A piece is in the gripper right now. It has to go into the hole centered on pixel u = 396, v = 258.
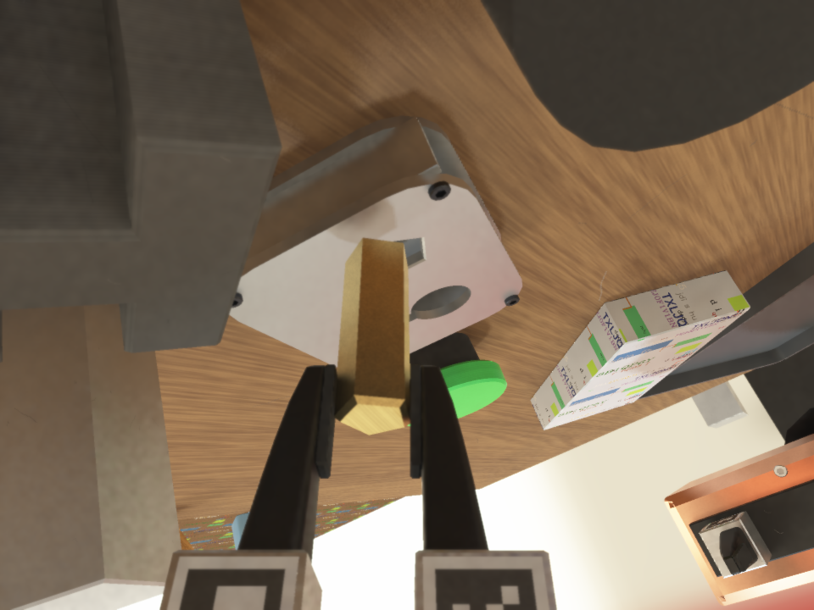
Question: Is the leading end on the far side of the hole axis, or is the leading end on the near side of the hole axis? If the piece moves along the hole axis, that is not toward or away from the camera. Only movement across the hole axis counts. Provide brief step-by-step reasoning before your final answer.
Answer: Leading end at [378, 256], hole at [396, 258]
Gap along the axis ≈ 6.0 mm
Pushed straight in, it lands at [370, 233]
Its miss has a component of 32.4 px to the near side
Scale that way ≈ 2.43 px/mm
Offset = 32.4 / 2.43 = 13.3 mm
Answer: near side
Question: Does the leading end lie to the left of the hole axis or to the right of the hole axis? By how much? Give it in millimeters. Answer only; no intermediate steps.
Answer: left, 3.4 mm
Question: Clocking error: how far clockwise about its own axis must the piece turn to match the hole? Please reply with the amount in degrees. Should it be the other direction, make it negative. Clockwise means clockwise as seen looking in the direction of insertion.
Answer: 0
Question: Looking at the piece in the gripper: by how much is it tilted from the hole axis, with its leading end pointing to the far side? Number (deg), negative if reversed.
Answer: 15
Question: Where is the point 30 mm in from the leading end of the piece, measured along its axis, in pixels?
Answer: [375, 382]
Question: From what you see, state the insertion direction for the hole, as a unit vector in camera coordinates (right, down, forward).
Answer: [-0.30, -0.85, 0.43]
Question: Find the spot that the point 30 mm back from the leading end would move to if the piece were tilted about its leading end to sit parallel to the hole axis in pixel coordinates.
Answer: [425, 389]
